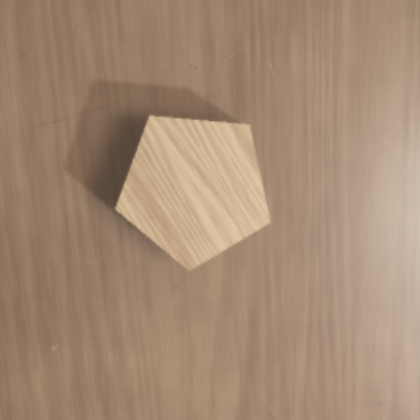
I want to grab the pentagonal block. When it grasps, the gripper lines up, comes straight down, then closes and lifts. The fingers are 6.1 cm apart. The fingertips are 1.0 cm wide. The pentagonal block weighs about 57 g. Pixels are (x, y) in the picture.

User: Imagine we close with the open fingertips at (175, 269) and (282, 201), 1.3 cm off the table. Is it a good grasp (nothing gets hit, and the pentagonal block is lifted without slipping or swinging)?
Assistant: Yes
